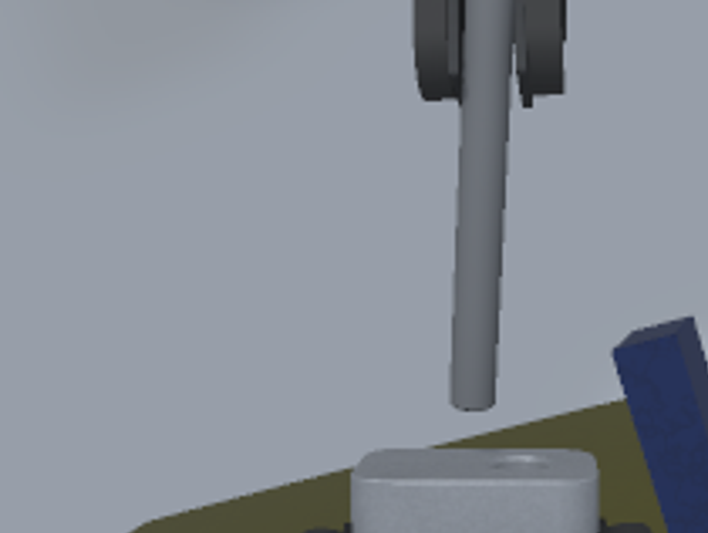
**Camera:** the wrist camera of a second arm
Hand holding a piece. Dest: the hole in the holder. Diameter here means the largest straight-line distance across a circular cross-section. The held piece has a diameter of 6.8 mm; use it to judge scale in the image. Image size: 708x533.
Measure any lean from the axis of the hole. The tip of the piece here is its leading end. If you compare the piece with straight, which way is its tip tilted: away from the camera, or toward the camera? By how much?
Away from the camera, 8 degrees
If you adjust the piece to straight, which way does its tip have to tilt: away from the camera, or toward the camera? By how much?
Toward the camera, 8 degrees
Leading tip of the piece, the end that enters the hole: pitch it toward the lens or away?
Toward the lens
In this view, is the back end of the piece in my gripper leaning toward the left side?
No
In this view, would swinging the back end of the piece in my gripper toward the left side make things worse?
No
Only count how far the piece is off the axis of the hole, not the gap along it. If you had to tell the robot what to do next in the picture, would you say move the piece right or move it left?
I'd say move it right.
